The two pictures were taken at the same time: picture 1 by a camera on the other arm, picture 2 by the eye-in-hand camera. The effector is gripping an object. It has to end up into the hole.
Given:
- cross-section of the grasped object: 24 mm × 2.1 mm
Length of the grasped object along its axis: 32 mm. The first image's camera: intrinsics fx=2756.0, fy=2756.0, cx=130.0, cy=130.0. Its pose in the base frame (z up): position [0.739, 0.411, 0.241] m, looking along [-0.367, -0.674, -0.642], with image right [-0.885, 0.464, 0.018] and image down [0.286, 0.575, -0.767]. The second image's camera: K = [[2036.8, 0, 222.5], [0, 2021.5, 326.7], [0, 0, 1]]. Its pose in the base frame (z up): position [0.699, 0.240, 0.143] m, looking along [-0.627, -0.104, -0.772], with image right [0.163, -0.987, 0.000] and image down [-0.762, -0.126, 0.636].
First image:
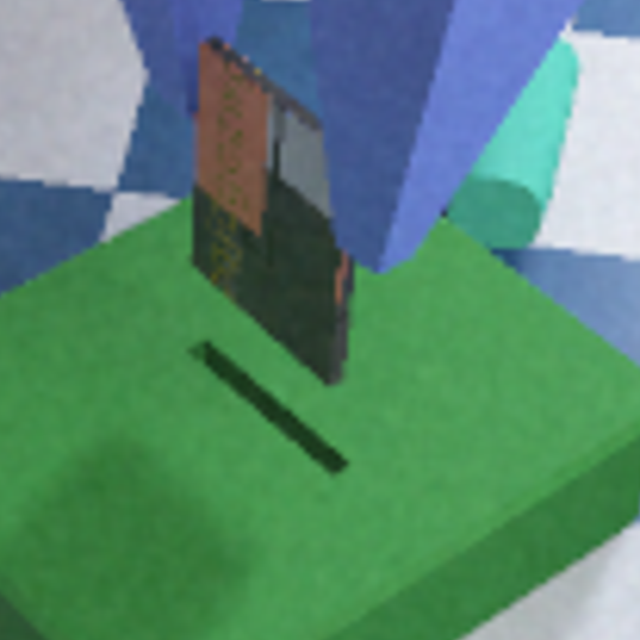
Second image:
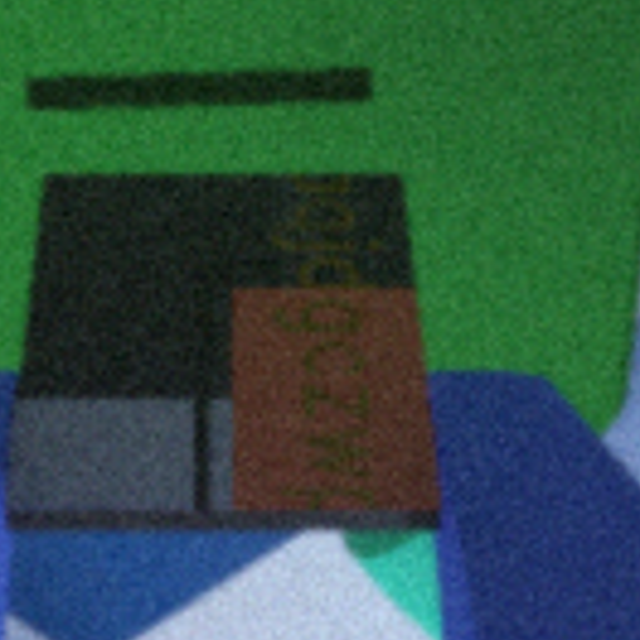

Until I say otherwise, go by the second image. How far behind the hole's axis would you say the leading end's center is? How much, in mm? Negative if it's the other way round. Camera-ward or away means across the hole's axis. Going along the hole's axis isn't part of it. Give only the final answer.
+0.3
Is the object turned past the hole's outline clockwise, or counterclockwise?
clockwise
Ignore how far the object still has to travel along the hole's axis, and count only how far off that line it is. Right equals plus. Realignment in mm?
-1.7 mm
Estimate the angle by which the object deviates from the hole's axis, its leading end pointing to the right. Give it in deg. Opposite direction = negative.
0
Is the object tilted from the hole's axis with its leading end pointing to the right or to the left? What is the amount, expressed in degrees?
0 degrees
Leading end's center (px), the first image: [265, 322]
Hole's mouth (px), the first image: [267, 405]
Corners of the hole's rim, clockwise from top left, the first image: [186, 349], [206, 338], [352, 464], [332, 476]
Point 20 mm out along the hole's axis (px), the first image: [277, 274]
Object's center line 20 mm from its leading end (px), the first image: [275, 184]
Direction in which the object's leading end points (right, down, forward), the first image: [-0.02, 0.77, 0.64]
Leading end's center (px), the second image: [223, 185]
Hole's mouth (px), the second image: [199, 89]
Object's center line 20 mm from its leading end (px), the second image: [223, 378]
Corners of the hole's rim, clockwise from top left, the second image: [23, 76], [373, 67], [373, 102], [27, 111]
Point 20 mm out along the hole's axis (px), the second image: [196, 259]
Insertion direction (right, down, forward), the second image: [0.00, -0.64, 0.77]
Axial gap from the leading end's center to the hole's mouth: 11.3 mm
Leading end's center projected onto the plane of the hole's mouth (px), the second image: [223, 93]
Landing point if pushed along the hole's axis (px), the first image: [260, 395]
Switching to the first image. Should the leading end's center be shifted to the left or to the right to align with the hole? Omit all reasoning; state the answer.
Right
